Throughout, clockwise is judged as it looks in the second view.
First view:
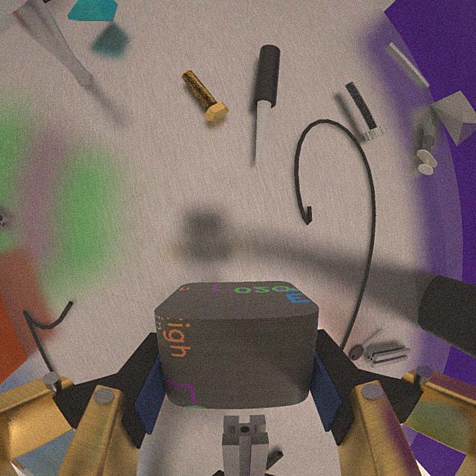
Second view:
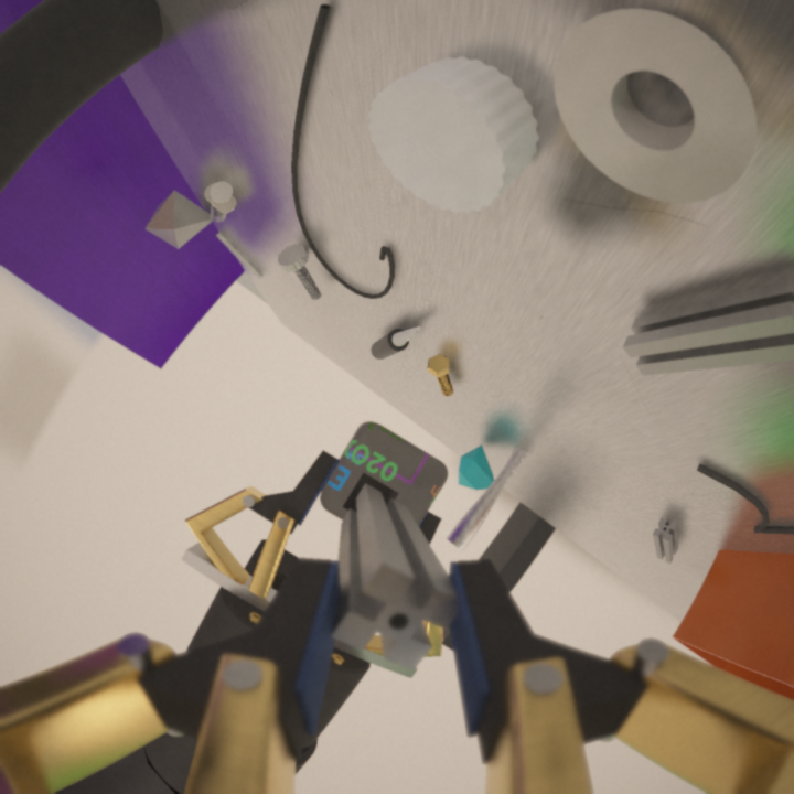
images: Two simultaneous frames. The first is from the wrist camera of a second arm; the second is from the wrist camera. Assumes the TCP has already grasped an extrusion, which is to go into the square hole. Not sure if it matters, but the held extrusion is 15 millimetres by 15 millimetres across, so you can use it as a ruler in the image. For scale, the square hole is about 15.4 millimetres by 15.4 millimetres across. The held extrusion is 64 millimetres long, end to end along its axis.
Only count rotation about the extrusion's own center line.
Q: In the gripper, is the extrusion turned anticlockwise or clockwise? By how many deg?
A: Clockwise, 31°

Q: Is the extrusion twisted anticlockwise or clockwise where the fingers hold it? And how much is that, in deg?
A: Clockwise, 31°

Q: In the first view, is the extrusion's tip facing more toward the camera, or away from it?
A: Toward
